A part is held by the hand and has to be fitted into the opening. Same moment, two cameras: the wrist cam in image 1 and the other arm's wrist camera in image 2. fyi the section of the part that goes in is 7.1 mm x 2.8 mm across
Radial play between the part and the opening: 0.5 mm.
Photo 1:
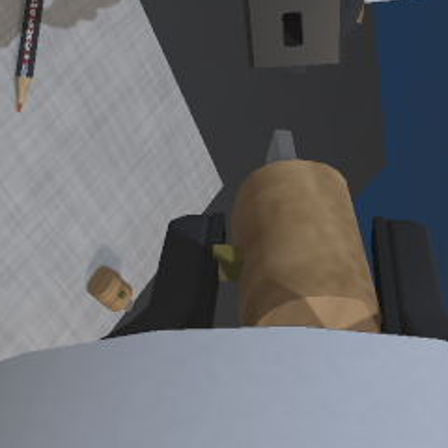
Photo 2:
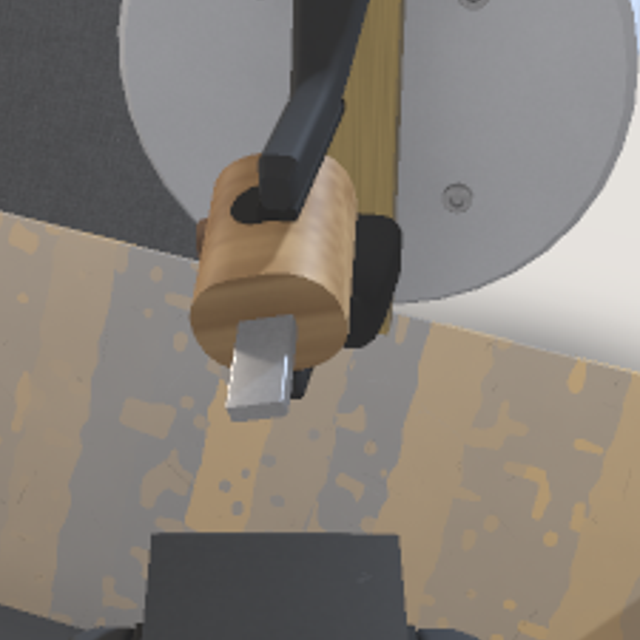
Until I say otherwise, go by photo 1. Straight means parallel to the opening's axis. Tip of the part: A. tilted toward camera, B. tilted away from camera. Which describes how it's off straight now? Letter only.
B
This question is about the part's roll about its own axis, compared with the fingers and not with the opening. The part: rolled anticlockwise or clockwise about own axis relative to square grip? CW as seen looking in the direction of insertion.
Clockwise
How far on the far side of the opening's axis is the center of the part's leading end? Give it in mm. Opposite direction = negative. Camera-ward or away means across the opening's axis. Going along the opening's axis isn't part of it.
+0.9
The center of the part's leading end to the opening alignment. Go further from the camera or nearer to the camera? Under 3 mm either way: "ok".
ok
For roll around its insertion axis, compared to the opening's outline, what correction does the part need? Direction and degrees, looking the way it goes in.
Counterclockwise 16°
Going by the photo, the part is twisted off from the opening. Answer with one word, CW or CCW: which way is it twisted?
CW
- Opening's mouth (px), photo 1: [292, 29]
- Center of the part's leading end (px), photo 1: [278, 145]
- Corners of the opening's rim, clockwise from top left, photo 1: [281, 13], [302, 11], [303, 45], [283, 46]
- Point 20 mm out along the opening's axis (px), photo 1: [298, 102]
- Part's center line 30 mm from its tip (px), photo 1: [304, 294]
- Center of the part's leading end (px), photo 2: [256, 412]
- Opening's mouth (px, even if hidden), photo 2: [262, 590]
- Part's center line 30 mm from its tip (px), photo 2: [279, 240]
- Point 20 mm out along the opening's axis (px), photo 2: [263, 443]
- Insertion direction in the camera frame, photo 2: [-0.01, 0.74, -0.67]
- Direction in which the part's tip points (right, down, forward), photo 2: [-0.10, 0.79, -0.60]
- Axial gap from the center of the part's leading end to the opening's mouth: 28.8 mm
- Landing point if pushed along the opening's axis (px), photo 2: [252, 613]
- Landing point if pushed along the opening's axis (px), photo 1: [272, 34]
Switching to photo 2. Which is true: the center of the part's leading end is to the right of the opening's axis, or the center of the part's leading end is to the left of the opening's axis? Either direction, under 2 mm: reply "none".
none
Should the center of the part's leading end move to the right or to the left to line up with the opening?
Right
